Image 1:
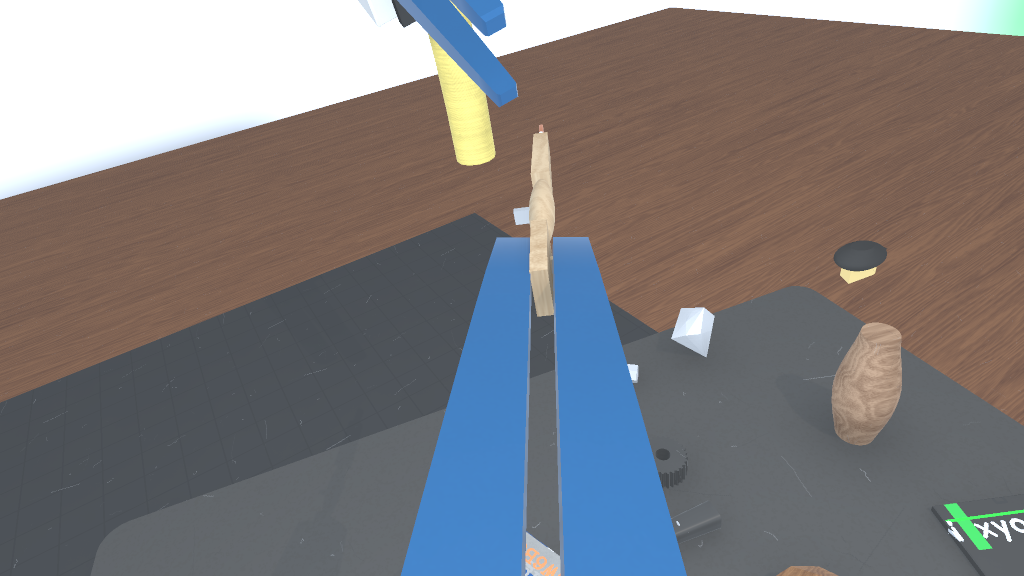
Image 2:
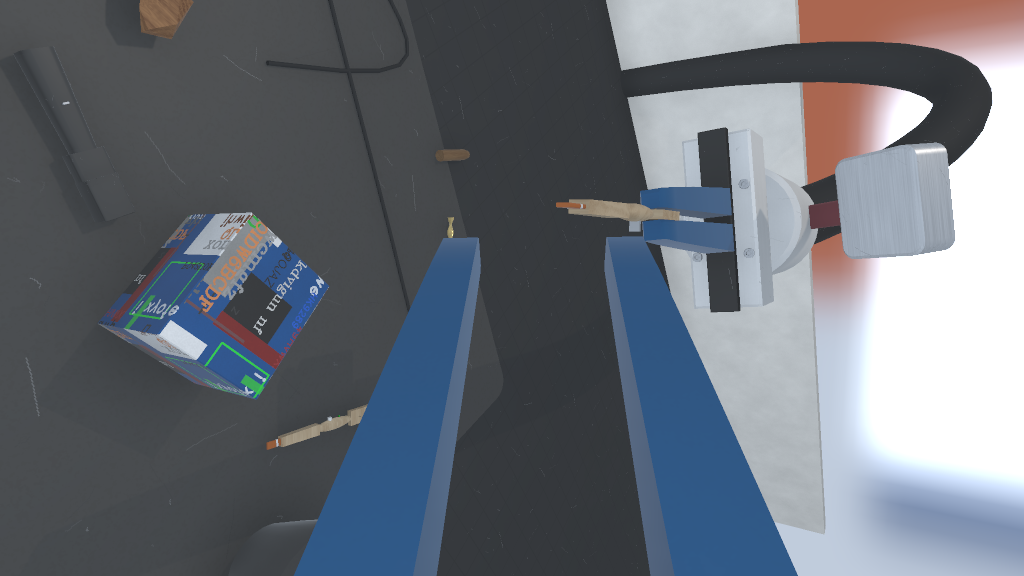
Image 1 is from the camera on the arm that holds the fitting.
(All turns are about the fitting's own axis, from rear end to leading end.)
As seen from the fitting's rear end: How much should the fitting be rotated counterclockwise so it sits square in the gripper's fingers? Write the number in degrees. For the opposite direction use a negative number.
-8
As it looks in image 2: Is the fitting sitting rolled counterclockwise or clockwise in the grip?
clockwise
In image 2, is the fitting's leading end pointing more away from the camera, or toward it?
toward
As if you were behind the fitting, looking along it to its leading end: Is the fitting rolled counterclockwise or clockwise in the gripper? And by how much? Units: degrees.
8° counterclockwise
